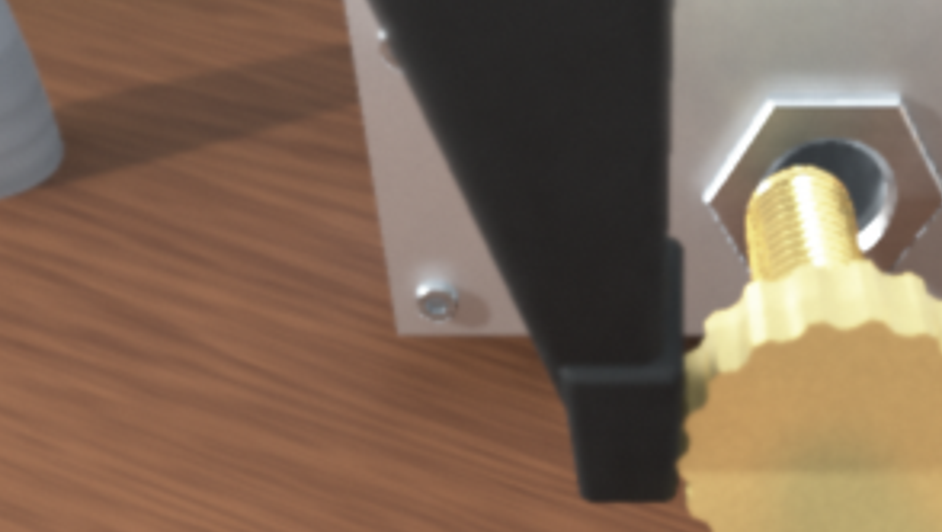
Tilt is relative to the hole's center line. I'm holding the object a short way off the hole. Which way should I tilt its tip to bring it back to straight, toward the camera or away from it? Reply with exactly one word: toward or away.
toward
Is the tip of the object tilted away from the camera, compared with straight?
Yes
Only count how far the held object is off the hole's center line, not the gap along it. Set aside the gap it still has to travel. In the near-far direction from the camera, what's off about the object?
It's too near the camera.
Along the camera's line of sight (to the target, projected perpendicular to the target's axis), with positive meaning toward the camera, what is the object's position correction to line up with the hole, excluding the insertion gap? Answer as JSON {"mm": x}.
{"mm": -2.0}
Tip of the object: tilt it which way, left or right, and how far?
1.7° to the right
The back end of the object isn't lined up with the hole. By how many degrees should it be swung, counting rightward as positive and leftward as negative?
-1.7°
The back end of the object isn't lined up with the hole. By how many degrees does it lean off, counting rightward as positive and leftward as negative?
+1.7°
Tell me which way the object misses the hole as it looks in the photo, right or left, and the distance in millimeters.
Left, 3.2 millimeters
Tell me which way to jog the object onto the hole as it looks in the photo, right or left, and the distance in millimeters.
Right, 3.2 millimeters
